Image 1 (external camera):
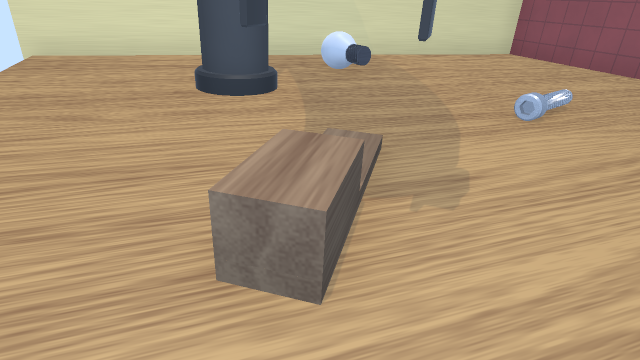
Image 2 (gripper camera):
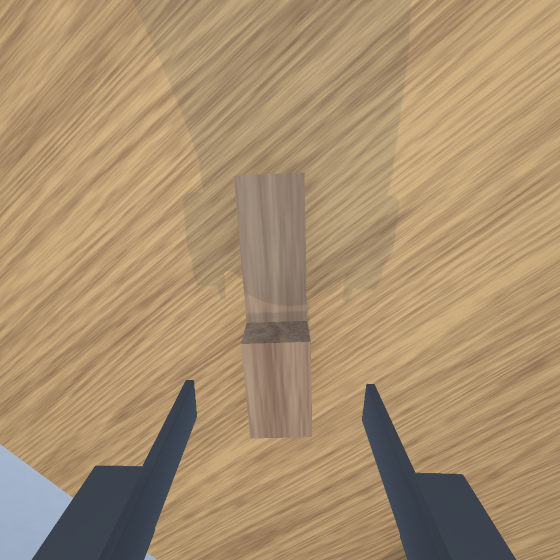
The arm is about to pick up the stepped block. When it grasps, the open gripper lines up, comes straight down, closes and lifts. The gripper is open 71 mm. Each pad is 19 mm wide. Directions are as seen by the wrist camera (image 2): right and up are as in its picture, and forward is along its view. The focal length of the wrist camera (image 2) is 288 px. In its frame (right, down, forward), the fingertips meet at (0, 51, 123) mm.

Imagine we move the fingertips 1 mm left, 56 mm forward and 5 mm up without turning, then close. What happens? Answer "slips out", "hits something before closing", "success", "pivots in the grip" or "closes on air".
success

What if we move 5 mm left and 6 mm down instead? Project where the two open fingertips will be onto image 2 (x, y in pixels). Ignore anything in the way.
(184, 411) and (351, 414)

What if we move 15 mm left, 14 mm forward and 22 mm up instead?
(172, 339) and (322, 342)

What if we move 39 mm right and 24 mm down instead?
(288, 454) and (455, 458)

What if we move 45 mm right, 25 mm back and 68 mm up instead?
(308, 227) and (519, 231)
